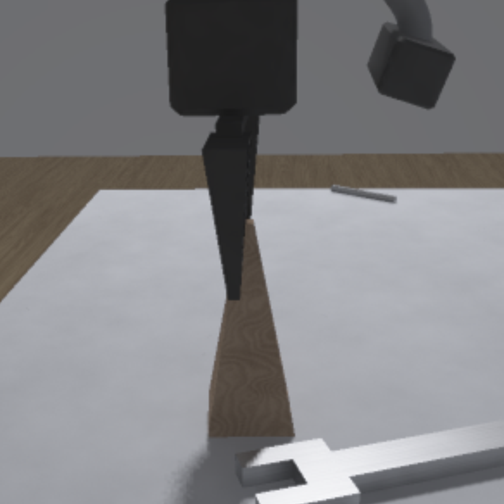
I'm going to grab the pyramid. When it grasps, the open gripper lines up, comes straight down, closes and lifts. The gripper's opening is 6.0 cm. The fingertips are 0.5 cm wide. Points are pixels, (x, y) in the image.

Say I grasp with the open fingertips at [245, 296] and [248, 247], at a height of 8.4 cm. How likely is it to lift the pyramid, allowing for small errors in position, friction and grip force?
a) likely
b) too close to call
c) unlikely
a
